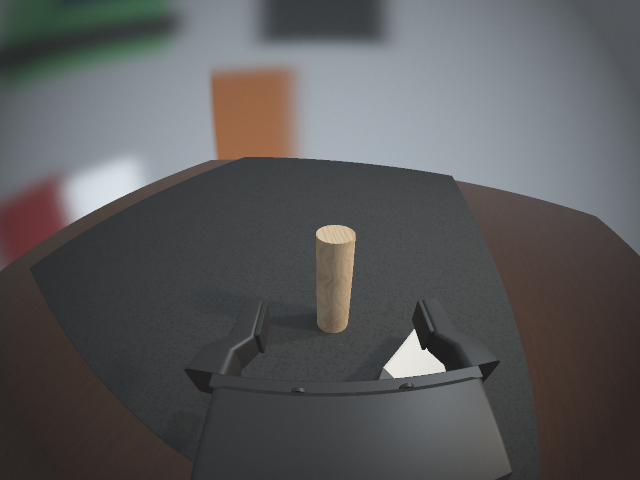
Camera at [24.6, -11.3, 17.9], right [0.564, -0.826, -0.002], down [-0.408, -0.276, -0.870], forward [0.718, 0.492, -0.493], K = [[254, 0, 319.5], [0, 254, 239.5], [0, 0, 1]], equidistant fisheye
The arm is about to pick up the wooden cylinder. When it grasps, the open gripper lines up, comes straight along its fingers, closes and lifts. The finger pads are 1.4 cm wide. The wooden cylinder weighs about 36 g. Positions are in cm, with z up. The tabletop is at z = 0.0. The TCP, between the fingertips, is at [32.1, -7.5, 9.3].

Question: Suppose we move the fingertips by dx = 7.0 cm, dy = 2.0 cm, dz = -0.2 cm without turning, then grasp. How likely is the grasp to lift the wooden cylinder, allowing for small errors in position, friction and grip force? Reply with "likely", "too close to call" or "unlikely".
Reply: unlikely
